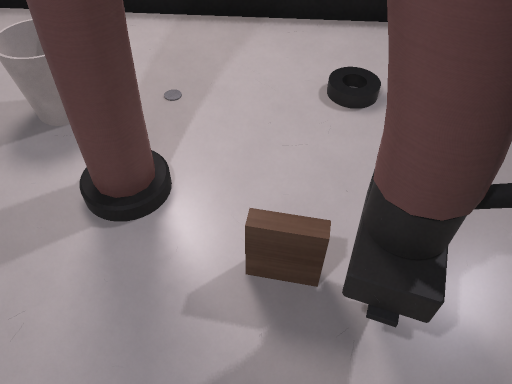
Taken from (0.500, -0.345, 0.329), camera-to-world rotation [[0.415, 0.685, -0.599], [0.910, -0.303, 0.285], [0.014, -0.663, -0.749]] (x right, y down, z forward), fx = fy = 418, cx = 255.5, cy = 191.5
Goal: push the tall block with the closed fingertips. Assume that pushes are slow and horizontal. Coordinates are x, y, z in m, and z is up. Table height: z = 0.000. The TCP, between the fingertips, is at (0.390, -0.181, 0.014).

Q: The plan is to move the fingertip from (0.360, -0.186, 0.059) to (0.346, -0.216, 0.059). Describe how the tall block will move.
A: It slides along with almost no turn.
